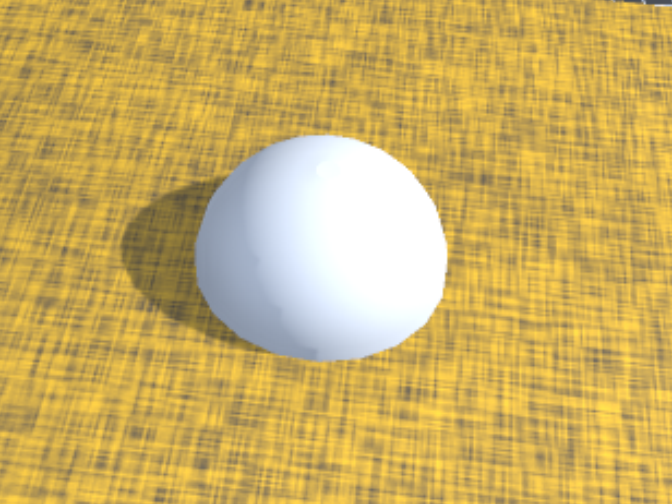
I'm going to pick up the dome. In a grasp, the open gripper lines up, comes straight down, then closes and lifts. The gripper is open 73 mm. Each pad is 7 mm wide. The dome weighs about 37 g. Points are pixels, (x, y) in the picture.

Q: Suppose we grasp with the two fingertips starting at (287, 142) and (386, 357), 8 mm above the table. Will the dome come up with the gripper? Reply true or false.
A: true
